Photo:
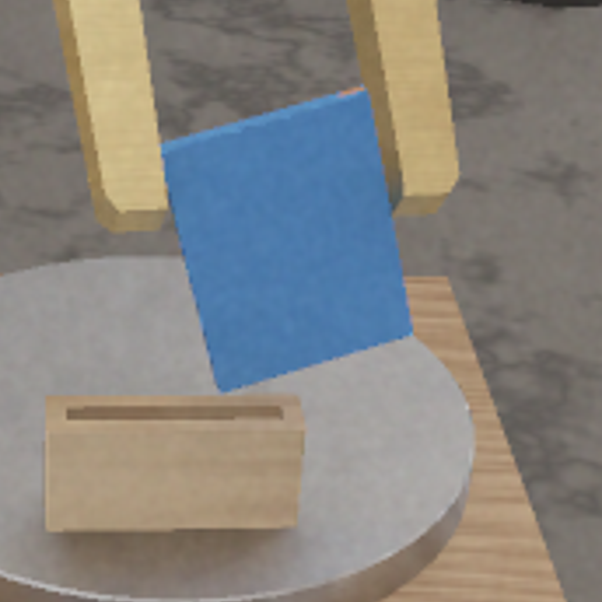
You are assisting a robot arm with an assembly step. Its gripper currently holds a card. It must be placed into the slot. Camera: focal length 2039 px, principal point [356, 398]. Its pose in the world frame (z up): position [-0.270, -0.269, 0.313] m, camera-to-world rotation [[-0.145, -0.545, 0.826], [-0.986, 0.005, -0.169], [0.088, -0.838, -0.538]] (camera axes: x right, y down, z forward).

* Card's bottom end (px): [315, 361]
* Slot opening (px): [175, 412]
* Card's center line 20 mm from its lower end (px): [283, 213]
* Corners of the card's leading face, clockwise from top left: [216, 386], [408, 327], [414, 335], [220, 395]
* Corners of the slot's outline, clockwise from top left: [66, 406], [280, 405], [283, 418], [67, 420]
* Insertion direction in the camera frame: [-0.09, 0.84, 0.54]
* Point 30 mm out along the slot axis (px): [186, 178]
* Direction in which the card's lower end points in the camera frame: [0.17, 0.82, 0.55]
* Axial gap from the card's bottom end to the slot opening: 3 mm
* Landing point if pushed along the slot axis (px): [313, 383]
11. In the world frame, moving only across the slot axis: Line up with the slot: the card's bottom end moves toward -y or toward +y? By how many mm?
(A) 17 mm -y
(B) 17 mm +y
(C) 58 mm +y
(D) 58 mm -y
B
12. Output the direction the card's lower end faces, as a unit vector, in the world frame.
[-0.02, -0.26, -0.97]
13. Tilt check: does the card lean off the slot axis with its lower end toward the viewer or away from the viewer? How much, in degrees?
1.2 degrees away
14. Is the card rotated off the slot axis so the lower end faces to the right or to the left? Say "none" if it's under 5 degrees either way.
Right
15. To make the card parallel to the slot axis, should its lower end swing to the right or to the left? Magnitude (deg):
14.9 degrees left
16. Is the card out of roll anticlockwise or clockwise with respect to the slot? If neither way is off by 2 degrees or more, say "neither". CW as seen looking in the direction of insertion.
Anticlockwise
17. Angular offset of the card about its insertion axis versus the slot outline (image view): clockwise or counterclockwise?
counterclockwise
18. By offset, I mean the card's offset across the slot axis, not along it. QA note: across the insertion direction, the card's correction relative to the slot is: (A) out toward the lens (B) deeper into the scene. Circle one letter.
A
